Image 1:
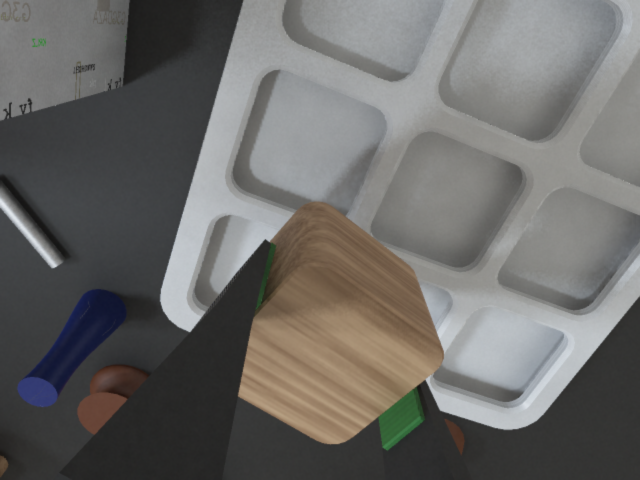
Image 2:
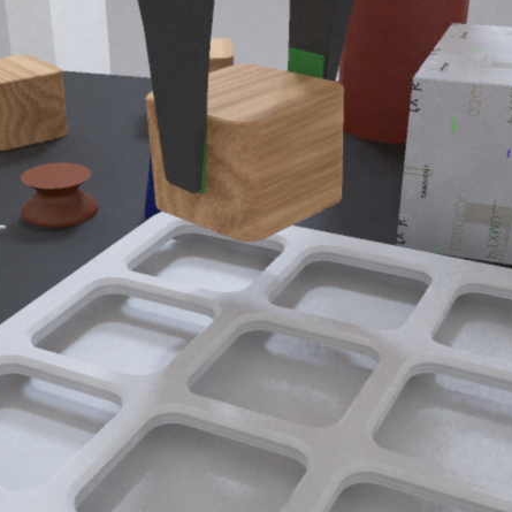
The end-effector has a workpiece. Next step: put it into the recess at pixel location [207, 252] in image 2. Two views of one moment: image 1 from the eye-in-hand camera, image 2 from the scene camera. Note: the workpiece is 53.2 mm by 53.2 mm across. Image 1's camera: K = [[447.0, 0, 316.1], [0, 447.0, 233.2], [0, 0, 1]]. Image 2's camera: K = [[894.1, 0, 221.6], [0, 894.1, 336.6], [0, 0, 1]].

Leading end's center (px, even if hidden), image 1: (323, 285)
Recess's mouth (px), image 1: (257, 281)
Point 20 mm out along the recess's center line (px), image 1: (251, 305)
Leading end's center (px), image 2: (248, 202)
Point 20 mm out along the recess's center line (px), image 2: (206, 207)
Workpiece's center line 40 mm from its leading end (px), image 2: (244, 94)
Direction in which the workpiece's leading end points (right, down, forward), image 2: [0.05, 0.85, 0.53]
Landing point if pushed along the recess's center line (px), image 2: (248, 288)
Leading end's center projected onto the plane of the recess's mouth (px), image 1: (323, 243)
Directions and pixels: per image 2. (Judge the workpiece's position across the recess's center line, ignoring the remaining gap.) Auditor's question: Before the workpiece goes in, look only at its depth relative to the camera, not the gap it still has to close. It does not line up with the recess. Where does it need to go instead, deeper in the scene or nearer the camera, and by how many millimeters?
Deeper in the scene, 32.0 mm
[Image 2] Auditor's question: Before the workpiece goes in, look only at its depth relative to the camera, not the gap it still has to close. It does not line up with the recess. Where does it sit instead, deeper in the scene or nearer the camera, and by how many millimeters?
Nearer the camera, 32.0 mm
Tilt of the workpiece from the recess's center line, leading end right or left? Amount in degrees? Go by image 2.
Right, 2°
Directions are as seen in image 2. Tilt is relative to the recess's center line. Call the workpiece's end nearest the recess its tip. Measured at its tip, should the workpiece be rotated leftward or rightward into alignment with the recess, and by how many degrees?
Leftward, 2°
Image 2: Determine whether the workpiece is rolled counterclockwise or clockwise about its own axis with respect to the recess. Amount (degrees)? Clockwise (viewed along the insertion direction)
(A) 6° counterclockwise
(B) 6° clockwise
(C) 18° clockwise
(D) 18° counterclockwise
C
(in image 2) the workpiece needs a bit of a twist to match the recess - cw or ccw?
ccw
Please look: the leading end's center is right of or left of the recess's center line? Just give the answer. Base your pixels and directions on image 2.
Right
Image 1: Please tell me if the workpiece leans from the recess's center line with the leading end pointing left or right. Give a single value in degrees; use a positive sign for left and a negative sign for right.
1
